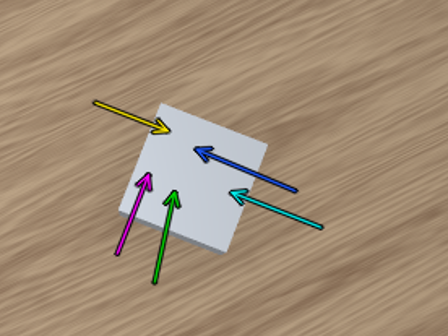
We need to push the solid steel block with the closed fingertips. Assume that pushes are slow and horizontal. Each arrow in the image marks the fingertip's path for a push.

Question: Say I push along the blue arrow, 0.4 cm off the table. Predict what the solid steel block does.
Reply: It slides, and turns counterclockwise by about 40° (seen from above).

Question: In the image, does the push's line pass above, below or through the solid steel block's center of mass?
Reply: Above it

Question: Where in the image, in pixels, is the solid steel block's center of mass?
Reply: [191, 181]

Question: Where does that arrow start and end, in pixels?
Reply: From [295, 191] to [196, 149]
